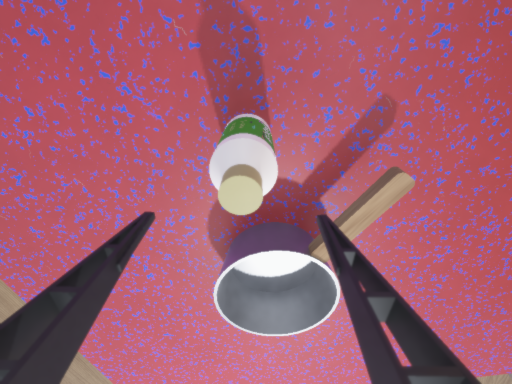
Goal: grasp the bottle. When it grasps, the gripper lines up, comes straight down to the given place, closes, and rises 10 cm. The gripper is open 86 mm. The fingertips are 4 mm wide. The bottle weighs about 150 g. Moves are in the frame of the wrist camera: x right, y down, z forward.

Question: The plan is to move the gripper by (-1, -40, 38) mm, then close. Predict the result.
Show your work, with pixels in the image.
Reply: Open fingertips: (176, 151) and (301, 154)
Their height above the table: 96 mm
Way in: clear.
The fingers overlap it by 5 mm from their tips.
They meet a corner or a slope.
That's too steep for friction to hold.
Answer: It slips out as the fingers close.
